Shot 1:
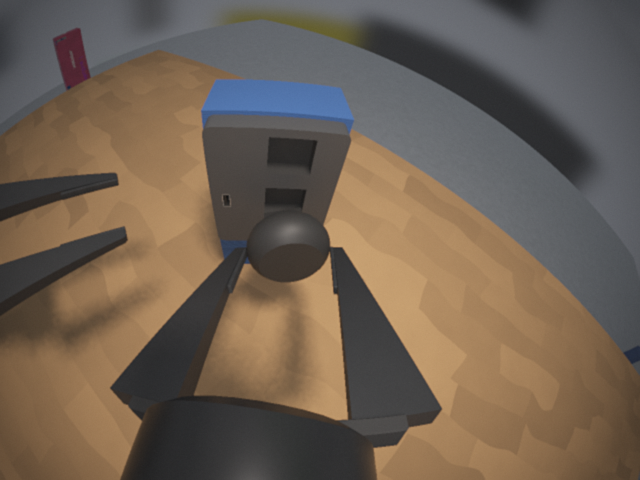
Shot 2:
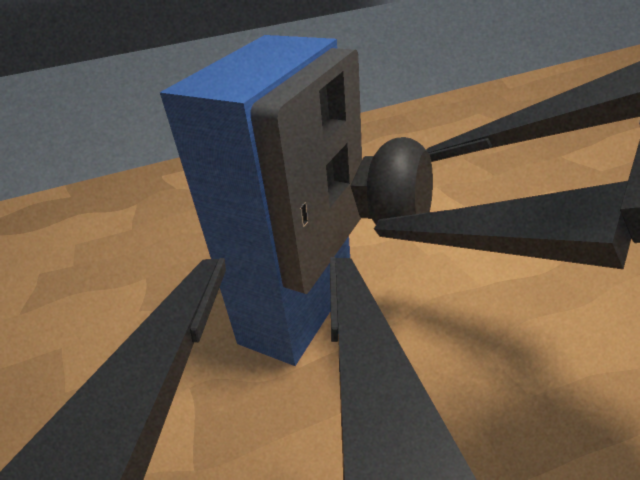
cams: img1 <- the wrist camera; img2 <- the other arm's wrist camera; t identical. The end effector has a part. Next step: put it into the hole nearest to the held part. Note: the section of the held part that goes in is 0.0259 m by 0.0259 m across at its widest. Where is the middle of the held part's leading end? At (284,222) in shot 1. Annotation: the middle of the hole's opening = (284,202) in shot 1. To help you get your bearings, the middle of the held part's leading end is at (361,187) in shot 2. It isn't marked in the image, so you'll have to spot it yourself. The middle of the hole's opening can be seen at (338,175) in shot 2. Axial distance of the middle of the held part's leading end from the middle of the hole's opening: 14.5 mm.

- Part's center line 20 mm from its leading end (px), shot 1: (287,243)
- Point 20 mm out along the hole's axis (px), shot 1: (285,223)
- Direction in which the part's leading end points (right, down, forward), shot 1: [-0.19, -0.75, 0.64]
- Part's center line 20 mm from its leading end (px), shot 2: (394,188)
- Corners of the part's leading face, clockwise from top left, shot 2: (363,157), (371,188), (359,216), (350,185)
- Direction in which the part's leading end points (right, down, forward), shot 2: [-0.90, -0.08, 0.43]
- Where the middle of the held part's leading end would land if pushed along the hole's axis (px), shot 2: (339,183)
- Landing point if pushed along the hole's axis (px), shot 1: (283,207)

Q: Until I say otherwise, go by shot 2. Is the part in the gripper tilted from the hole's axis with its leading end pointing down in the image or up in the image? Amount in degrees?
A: 8.4° down

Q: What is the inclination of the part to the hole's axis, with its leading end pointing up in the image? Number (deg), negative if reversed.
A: -8.4

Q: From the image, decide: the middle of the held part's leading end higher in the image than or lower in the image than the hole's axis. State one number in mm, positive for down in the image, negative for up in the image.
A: 4.5

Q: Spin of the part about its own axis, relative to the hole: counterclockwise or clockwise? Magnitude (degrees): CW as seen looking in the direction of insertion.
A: 11.2° counterclockwise

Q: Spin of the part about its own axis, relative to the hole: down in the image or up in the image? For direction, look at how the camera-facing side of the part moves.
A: Down

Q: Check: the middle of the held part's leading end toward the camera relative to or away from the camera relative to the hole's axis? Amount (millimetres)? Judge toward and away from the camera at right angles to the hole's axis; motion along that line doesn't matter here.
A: 3.0 mm away

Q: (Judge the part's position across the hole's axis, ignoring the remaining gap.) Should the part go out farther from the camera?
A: No

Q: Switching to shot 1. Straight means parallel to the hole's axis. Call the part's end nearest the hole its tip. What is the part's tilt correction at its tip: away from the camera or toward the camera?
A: The tip needs 6.8° toward the camera.

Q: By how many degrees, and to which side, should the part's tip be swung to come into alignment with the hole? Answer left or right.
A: 5.1 degrees, right

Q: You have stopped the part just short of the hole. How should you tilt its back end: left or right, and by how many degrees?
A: Left, 5.1°
